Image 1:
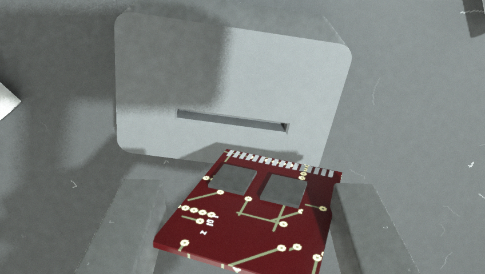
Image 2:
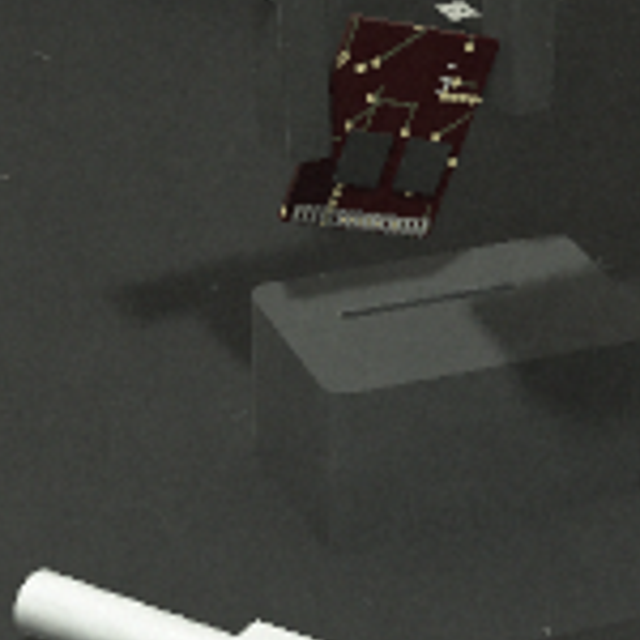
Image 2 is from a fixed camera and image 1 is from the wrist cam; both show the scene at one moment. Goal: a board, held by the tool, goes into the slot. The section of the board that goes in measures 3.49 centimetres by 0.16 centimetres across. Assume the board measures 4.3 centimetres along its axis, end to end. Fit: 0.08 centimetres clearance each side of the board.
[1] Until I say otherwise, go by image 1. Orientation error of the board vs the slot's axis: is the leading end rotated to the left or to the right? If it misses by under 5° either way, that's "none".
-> Right

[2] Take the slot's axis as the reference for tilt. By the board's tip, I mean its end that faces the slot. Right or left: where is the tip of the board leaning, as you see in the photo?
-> right

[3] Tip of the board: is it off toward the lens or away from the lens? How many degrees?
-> Away from the lens, 5°

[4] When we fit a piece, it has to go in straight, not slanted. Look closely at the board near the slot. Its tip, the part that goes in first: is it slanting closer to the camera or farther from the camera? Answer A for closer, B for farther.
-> B

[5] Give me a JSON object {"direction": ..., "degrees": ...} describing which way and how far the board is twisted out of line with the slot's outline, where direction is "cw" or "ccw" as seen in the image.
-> {"direction": "ccw", "degrees": 8}

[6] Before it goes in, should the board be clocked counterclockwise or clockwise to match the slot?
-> clockwise

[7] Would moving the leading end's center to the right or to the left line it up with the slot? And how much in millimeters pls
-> Left, 14.8 mm

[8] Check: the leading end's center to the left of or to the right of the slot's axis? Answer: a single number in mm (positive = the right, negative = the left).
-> +14.8

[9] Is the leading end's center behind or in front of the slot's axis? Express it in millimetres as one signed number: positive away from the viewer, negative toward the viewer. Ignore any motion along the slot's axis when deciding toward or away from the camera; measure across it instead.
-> +4.7
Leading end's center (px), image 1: (281, 162)
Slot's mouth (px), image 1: (232, 121)
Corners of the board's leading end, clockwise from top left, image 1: (226, 148), (342, 171), (341, 176), (226, 153)
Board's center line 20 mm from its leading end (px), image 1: (261, 200)
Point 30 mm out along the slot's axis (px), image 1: (228, 176)
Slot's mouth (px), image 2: (428, 298)
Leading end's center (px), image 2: (353, 228)
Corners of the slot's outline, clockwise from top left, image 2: (340, 310), (509, 280), (515, 287), (346, 317)
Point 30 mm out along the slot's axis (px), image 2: (430, 163)
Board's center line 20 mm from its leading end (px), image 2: (386, 137)
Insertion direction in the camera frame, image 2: [-0.05, 0.89, 0.46]
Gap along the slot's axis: 17.6 mm
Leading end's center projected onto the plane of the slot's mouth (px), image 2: (353, 307)
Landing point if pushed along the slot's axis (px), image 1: (277, 131)

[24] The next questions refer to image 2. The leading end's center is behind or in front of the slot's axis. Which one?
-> In front
